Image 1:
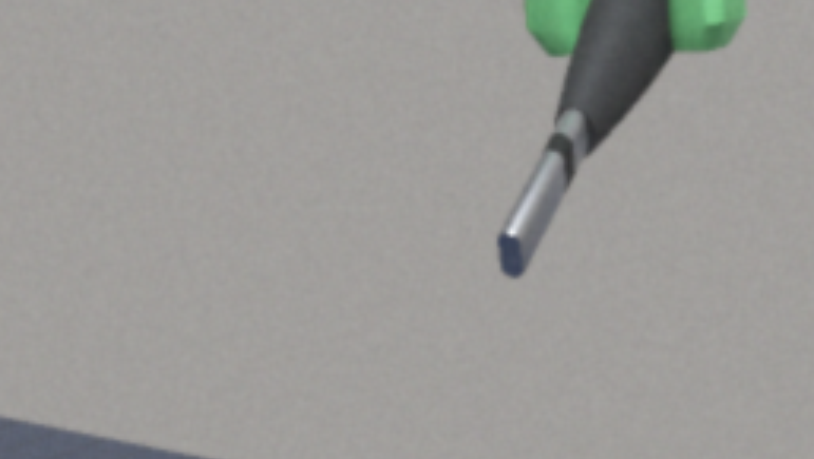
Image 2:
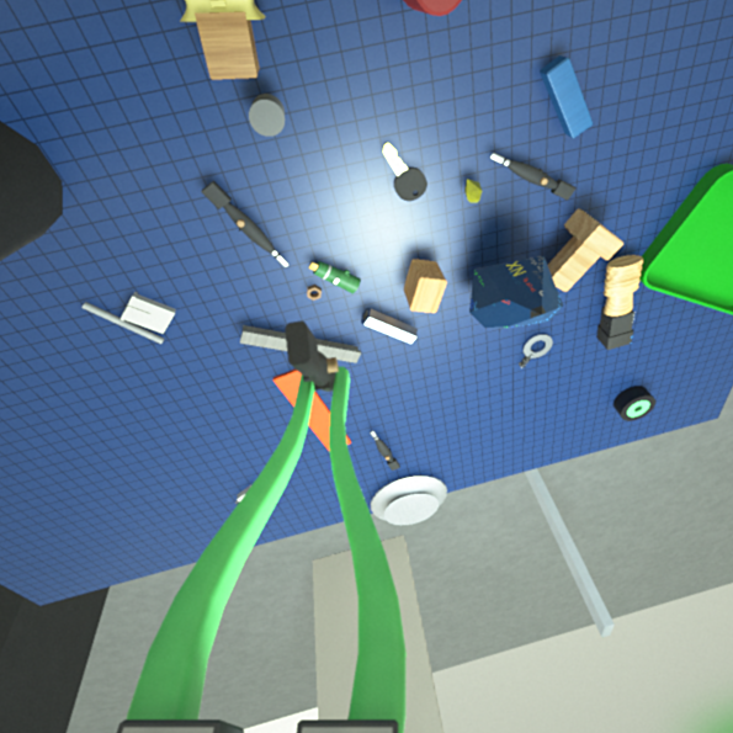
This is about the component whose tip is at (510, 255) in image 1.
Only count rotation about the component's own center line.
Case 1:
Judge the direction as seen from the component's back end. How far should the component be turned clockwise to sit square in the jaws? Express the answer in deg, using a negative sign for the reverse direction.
10
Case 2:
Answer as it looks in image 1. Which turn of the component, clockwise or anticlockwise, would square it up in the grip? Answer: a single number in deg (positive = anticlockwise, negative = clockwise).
10
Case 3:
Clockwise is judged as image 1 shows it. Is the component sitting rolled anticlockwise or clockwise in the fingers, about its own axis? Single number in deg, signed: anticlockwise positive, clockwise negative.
-10
